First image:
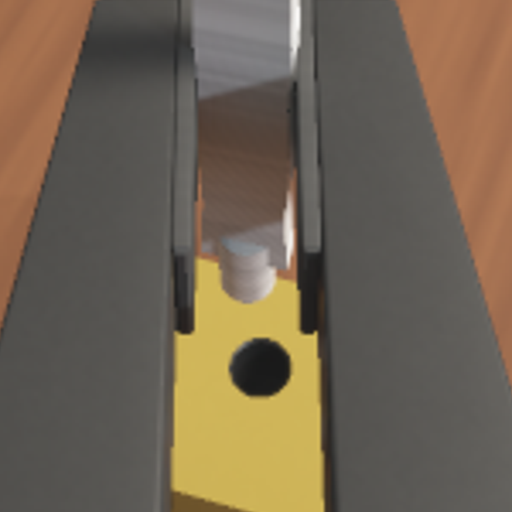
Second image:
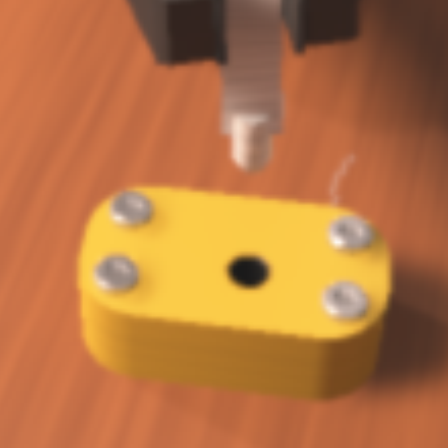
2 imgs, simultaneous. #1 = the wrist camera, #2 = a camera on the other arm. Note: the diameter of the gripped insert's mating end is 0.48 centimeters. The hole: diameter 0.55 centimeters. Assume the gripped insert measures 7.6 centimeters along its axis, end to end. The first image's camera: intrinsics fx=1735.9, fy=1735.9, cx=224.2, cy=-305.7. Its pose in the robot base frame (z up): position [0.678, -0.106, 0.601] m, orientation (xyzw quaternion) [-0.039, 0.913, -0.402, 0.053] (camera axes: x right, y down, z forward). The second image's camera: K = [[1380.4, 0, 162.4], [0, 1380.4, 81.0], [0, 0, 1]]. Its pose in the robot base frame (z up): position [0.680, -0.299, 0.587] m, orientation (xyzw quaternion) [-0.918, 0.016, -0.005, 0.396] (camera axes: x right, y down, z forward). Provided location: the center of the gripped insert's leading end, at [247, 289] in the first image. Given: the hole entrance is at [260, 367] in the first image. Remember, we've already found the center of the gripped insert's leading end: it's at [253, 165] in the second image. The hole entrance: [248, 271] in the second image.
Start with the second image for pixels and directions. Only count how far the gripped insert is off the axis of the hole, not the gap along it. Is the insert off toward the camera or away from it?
away

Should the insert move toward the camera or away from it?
toward

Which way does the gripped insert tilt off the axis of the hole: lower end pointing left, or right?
Right

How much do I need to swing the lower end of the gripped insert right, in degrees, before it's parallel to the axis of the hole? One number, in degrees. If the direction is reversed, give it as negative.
-3

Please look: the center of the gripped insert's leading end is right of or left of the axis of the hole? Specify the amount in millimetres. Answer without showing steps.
0 mm
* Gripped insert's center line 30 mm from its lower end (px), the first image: [246, 87]
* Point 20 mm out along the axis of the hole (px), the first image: [248, 258]
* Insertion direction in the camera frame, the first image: [0.07, 0.74, 0.67]
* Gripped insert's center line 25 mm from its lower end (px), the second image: [250, 13]
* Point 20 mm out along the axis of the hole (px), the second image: [255, 167]
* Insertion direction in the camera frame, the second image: [0.00, 0.73, 0.69]
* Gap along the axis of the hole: 18 mm
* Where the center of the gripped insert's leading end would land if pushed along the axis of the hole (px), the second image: [247, 259]
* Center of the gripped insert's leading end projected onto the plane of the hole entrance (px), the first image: [258, 388]
